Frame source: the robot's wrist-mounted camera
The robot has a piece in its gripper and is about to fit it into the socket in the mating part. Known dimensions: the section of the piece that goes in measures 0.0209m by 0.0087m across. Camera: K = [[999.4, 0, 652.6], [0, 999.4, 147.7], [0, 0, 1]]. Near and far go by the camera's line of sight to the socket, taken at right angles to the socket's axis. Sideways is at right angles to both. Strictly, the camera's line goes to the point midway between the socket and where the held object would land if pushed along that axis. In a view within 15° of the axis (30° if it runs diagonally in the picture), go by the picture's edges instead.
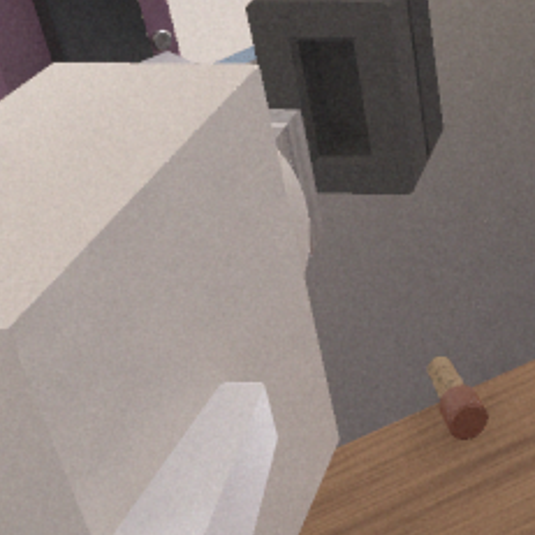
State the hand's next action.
It's lined up and straight, so guide it straight in.
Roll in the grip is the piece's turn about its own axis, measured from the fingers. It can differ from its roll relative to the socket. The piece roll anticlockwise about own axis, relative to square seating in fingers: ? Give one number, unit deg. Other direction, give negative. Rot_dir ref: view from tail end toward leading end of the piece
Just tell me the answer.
0
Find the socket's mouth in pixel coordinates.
(334, 102)
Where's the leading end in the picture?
(284, 170)
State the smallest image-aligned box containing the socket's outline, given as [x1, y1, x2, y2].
[295, 42, 370, 159]
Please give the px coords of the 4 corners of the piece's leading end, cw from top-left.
(242, 108), (300, 109), (323, 228), (269, 227)
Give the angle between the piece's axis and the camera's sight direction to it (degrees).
37 degrees
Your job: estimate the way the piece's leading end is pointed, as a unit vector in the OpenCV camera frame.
[0.04, -0.48, 0.88]
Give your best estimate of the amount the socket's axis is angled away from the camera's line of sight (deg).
33 degrees
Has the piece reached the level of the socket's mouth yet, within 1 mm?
No
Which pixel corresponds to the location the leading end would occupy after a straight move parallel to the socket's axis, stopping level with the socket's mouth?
(334, 102)
